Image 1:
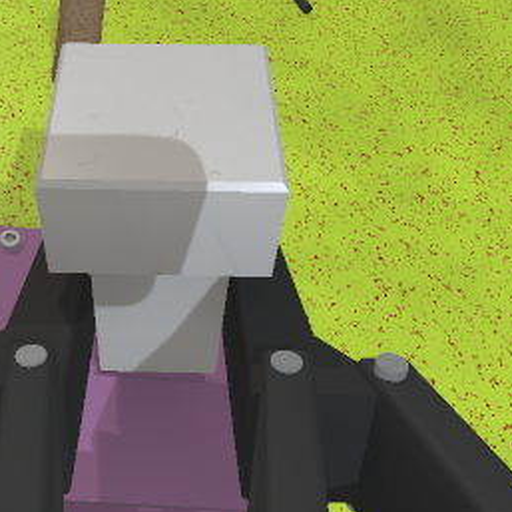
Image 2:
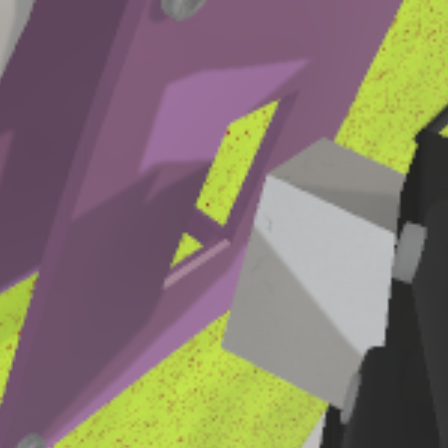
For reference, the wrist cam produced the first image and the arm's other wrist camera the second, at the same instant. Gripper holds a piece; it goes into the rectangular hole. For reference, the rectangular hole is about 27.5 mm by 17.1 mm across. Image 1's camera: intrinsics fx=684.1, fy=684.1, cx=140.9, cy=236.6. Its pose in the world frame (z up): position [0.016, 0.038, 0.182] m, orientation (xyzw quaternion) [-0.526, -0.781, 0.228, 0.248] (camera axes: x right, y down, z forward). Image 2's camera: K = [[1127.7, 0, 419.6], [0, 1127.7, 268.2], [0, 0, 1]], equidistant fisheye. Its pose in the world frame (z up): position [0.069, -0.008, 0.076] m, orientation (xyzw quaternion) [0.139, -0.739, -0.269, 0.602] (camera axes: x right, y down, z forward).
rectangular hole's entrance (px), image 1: (152, 346)
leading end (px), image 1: (158, 342)
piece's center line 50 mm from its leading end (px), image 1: (161, 196)
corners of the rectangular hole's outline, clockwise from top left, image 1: (100, 313), (202, 322), (205, 380), (97, 372)
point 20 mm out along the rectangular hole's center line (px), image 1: (165, 304)
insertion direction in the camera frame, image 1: [-0.15, 0.62, 0.77]
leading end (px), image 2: (271, 241)
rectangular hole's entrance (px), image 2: (230, 189)
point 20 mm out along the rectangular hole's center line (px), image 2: (345, 270)
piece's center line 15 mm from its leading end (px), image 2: (369, 289)
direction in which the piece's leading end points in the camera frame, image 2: [-0.89, -0.42, 0.17]
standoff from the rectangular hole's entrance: 10.3 mm
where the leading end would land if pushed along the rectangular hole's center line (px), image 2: (212, 199)
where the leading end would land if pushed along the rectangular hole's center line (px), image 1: (151, 362)
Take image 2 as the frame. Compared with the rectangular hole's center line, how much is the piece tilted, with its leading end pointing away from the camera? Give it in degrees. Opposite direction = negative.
3
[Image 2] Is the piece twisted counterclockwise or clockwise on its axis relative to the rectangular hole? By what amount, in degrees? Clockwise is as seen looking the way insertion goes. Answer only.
clockwise, 2 degrees
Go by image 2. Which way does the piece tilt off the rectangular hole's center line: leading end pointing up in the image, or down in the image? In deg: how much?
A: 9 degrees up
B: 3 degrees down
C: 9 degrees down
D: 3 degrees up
C
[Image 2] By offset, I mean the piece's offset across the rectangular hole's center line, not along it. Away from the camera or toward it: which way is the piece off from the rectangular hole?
toward
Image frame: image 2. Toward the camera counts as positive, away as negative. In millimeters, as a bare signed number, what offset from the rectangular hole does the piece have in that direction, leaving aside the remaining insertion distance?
3.9
